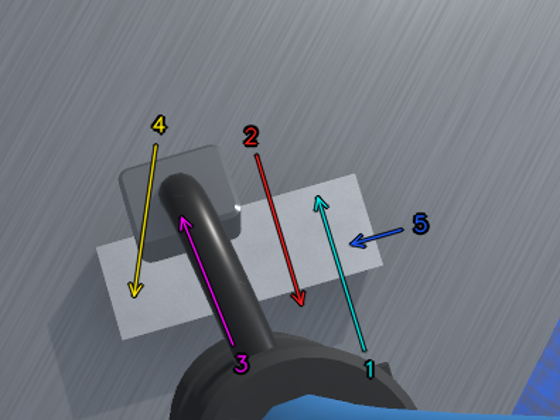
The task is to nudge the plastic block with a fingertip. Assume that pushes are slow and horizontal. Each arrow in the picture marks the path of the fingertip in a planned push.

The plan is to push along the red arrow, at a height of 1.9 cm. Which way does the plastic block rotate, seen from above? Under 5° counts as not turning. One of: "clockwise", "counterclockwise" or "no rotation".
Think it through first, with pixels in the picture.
The push goes from (256, 155) to (301, 304).
In the picture, it goes mostly down.
The center of mass is at (236, 257).
The push's line passes right of the center of mass.
Pushing down, right of the center of mass, turns it clockwise.
Answer: clockwise
